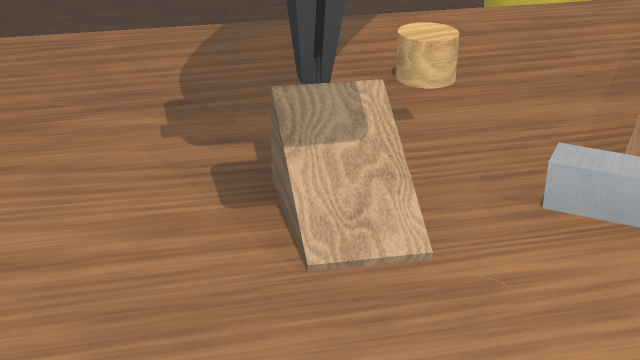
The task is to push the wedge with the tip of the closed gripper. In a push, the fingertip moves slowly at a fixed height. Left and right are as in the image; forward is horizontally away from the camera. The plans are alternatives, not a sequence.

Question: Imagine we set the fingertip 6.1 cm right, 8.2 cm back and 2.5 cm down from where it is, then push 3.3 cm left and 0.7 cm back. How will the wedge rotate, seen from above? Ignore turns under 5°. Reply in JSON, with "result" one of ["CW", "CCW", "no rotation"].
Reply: {"result": "CW"}

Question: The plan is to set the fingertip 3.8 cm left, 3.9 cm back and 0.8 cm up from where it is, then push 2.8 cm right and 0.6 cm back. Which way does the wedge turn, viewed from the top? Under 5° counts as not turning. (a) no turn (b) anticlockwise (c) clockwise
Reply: c

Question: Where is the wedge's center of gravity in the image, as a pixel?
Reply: (340, 171)

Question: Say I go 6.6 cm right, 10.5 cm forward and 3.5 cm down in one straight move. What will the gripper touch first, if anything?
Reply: The cylinder
